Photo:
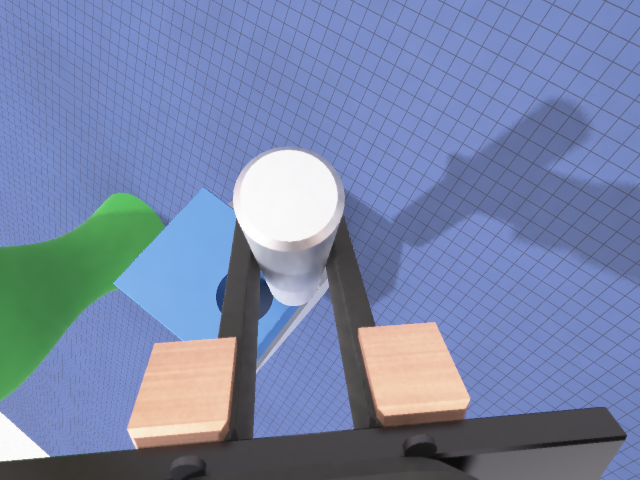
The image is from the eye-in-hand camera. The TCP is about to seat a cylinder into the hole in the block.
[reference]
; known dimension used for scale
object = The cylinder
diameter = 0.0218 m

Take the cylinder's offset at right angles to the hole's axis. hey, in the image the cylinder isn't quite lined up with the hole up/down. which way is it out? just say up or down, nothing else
up
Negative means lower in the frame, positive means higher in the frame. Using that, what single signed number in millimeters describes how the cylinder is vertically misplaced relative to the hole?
+4.6 mm
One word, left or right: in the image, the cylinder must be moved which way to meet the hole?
left
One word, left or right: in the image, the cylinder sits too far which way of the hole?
right
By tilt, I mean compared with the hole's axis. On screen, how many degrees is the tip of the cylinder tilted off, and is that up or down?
3°, up
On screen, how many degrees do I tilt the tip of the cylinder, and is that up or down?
3°, down
